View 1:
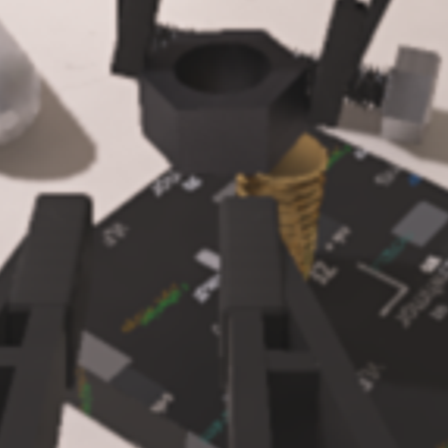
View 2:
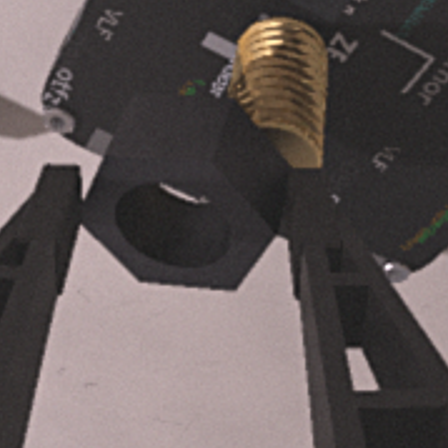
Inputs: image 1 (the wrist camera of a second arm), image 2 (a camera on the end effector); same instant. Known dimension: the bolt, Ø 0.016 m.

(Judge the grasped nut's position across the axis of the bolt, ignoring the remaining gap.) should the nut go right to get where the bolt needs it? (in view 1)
yes

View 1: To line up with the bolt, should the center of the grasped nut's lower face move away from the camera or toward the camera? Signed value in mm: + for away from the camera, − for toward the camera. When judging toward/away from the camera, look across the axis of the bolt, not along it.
-1.3

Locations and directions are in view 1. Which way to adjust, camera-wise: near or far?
Near.

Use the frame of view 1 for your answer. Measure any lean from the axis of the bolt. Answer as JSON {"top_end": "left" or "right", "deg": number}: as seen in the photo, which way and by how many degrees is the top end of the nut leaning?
{"top_end": "left", "deg": 6.4}

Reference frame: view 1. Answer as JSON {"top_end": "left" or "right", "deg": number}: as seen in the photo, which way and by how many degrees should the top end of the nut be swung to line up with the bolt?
{"top_end": "right", "deg": 6.4}
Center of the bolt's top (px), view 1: [283, 152]
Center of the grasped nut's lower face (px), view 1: [224, 133]
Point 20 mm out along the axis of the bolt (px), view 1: [295, 56]
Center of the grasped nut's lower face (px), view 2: [196, 161]
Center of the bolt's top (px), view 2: [269, 163]
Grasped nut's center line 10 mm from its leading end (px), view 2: [179, 209]
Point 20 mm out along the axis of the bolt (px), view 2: [257, 264]
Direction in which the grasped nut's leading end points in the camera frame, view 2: [0.23, -0.62, 0.75]
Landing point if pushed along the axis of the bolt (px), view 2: [198, 154]
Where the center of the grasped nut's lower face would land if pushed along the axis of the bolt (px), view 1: [223, 141]
